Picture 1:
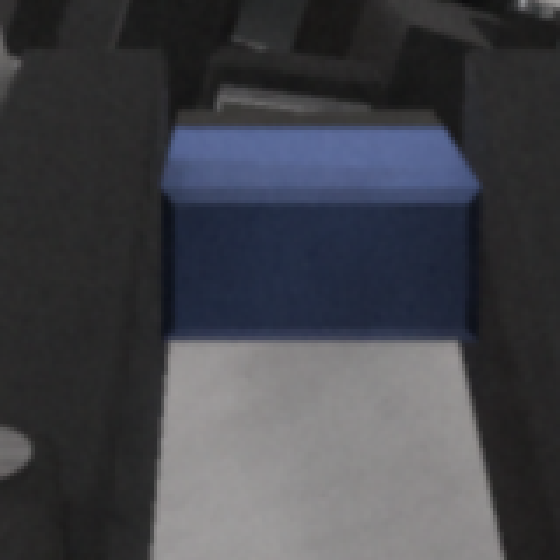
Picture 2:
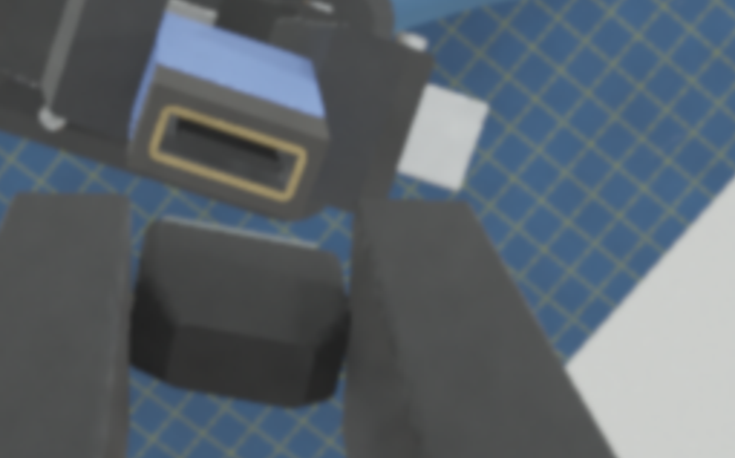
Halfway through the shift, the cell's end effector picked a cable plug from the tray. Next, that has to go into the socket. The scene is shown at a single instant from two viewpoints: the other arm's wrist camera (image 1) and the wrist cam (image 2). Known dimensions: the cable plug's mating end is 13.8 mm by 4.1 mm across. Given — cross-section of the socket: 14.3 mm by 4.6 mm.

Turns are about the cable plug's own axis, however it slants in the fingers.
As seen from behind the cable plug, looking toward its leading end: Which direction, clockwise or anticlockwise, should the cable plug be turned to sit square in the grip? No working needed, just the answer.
anticlockwise
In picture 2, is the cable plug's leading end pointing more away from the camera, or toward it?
away
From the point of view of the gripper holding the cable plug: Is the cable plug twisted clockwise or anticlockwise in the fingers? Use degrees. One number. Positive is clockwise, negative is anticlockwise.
+10
